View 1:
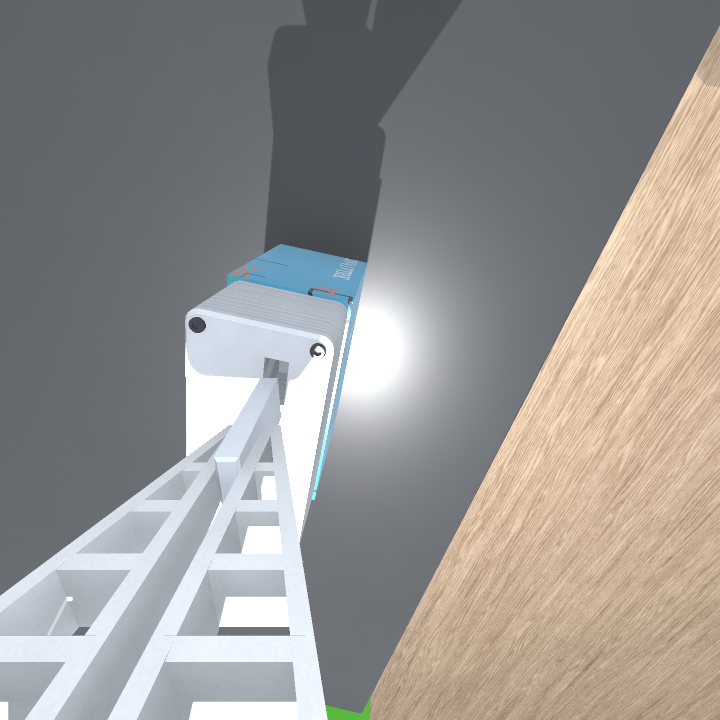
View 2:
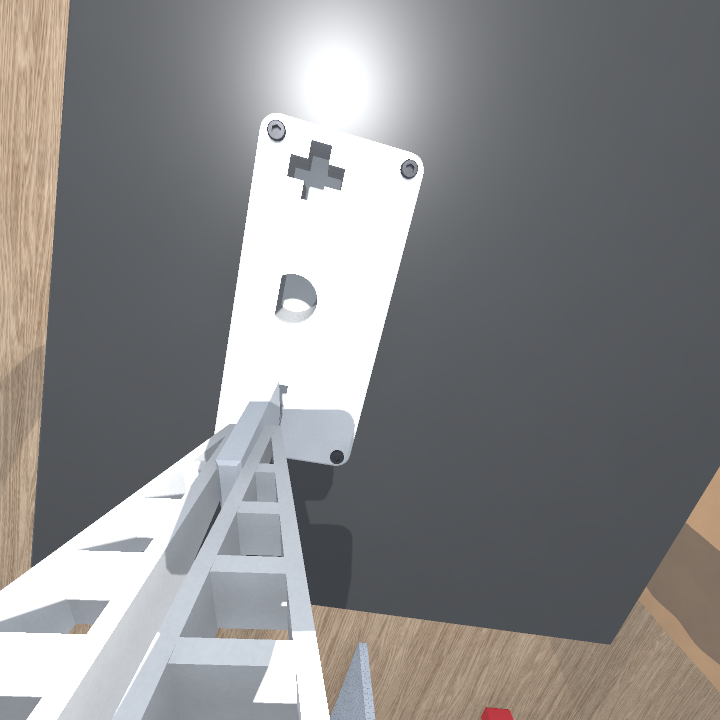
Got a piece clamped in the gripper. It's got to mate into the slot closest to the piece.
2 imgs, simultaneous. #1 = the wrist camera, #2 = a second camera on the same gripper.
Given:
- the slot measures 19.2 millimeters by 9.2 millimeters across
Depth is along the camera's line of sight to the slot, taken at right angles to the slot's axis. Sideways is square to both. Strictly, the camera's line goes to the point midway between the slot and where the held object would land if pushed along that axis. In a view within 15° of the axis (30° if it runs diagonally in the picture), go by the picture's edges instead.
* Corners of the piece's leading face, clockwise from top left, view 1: (263, 379), (276, 379), (279, 414), (267, 414)
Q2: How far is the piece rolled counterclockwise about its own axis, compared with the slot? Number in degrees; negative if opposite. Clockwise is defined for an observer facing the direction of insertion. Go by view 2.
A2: +11
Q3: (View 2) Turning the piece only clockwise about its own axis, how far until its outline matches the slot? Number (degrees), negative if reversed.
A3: +11
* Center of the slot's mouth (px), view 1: (274, 382)
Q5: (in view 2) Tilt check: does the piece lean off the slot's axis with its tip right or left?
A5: Right
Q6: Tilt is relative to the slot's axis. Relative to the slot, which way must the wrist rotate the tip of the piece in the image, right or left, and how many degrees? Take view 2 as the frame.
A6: Left, 4 degrees
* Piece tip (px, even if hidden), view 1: (271, 397)
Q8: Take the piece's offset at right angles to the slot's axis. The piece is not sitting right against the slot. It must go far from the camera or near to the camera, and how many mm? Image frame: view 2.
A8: Far from the camera, by 4 mm.
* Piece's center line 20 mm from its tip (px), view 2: (258, 427)
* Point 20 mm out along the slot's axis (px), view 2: (264, 430)
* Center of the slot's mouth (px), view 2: (271, 406)
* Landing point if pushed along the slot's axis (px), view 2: (272, 395)
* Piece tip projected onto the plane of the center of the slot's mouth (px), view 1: (274, 392)
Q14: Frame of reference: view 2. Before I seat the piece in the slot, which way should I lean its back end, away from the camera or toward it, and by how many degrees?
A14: Toward the camera, by 6 degrees.
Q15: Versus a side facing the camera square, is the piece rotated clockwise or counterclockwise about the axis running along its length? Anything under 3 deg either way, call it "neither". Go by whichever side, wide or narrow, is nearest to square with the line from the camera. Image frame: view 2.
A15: Counterclockwise
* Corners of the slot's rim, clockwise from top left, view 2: (264, 381), (288, 385), (279, 430), (255, 426)
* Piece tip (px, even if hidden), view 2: (271, 399)
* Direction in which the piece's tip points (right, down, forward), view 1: [0.00, -0.36, 0.93]
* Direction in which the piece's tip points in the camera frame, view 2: [0.00, -0.36, 0.93]
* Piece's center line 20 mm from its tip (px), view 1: (258, 424)
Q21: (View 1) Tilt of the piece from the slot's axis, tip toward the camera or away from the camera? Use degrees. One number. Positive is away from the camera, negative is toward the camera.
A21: +6
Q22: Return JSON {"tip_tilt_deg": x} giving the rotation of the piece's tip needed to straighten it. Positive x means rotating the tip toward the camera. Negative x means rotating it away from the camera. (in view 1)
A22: {"tip_tilt_deg": 6}
